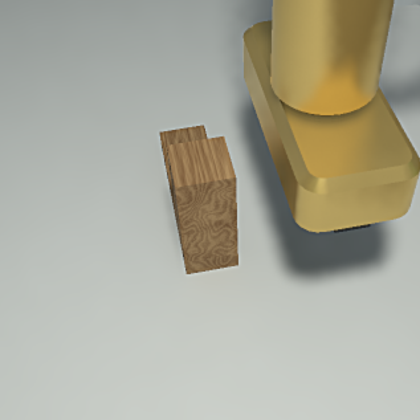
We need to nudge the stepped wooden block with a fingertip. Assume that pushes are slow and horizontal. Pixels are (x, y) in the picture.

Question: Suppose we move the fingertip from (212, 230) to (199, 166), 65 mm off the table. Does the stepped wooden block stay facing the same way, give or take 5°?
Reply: Yes
